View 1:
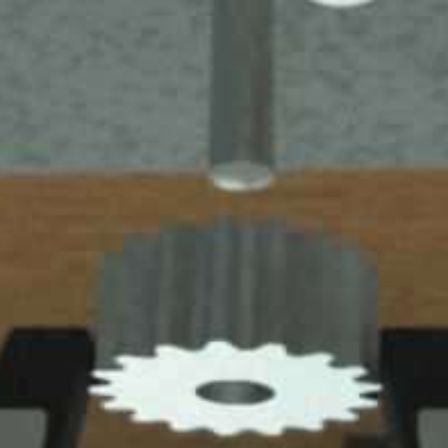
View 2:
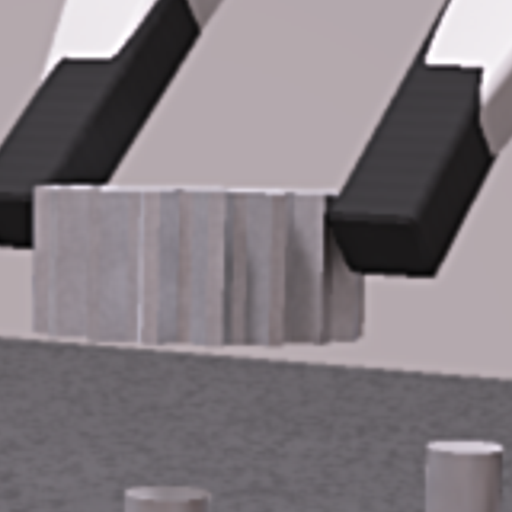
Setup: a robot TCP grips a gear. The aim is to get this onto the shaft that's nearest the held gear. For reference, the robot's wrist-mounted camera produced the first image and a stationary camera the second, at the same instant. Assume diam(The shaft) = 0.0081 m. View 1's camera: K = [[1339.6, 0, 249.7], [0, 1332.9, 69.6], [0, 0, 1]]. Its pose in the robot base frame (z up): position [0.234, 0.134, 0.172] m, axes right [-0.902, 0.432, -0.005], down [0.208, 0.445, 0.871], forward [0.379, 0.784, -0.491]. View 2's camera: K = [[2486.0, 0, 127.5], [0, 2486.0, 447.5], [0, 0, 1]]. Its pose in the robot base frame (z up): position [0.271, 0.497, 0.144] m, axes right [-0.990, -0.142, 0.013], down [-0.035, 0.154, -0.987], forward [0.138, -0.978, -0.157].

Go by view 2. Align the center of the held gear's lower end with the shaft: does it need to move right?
No

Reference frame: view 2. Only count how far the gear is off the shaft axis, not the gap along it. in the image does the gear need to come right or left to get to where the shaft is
left

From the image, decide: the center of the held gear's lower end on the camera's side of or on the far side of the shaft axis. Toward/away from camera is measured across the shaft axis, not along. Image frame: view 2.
Far side

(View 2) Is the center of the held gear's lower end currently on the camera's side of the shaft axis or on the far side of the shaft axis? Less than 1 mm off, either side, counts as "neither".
Far side

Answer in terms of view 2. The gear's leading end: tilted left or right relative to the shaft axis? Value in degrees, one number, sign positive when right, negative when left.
0

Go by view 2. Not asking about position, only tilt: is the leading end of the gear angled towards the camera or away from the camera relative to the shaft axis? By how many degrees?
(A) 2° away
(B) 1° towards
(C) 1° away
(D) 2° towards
D

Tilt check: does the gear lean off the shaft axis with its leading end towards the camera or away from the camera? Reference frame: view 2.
Towards
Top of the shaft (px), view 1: (241, 176)
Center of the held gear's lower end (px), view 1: (238, 275)
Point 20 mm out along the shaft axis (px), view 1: (239, 334)
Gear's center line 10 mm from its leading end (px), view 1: (236, 359)
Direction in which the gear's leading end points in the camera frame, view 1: [0.02, -0.85, 0.52]
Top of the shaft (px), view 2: (167, 493)
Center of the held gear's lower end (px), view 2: (197, 333)
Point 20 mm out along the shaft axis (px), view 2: (171, 281)
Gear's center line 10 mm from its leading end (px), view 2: (199, 228)
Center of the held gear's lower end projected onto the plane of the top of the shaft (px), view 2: (194, 485)
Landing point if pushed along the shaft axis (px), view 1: (239, 158)

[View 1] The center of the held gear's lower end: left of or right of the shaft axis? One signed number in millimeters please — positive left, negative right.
0.2
